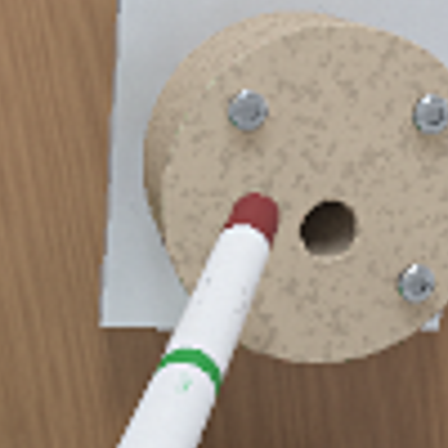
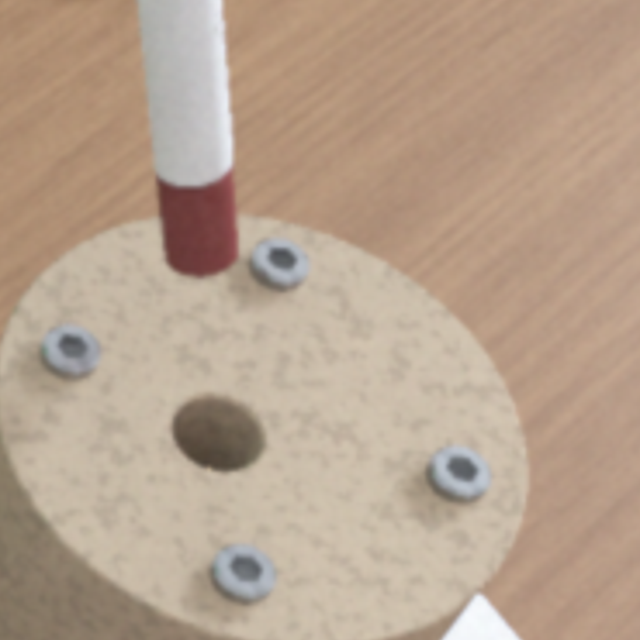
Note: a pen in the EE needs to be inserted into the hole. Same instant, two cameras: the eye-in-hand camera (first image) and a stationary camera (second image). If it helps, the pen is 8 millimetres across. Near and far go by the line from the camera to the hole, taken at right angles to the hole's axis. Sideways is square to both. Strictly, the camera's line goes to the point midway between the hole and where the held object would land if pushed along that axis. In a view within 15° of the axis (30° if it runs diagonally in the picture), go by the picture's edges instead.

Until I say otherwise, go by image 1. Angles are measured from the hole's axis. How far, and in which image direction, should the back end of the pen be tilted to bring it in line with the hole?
18° to the right
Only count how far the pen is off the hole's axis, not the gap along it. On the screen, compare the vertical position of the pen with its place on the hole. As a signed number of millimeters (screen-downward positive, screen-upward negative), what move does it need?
+5.6 mm
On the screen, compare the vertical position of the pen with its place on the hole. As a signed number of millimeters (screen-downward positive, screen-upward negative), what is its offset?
-5.6 mm
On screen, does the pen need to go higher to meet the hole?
No
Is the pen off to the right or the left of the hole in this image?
The left
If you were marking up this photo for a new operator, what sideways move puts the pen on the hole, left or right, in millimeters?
Right, 14.8 mm
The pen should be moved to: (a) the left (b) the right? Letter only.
b
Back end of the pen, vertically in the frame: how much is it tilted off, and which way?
10°, down
